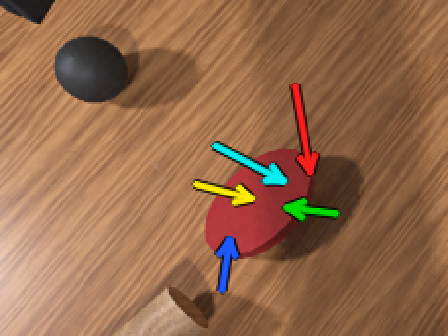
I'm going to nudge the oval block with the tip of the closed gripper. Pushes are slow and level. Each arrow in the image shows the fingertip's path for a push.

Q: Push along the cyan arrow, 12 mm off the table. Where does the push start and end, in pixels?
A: From [215, 146] to [283, 180]

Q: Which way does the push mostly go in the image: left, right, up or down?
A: right

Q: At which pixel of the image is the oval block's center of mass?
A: [262, 204]

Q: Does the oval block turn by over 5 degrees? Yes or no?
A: Yes
